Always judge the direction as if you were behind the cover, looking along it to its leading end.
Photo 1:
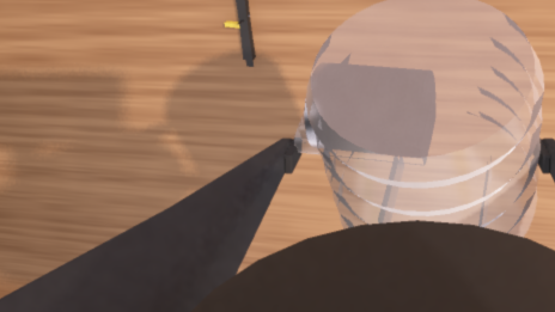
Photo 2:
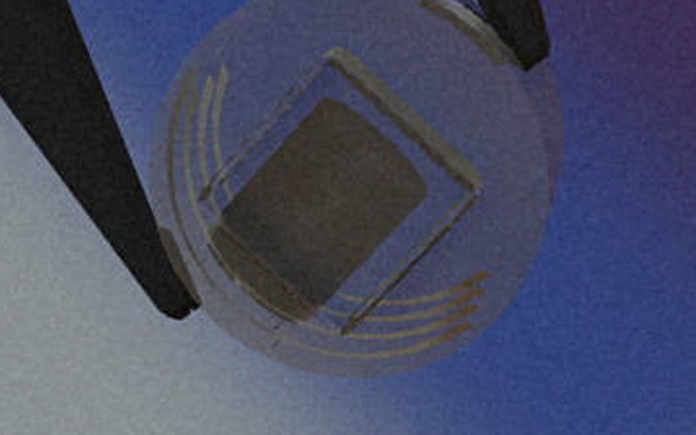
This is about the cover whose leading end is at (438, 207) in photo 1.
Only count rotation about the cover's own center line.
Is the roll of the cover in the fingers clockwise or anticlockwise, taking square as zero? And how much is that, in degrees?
Clockwise, 11°

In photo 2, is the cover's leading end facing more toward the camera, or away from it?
Toward

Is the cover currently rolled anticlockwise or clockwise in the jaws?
Clockwise
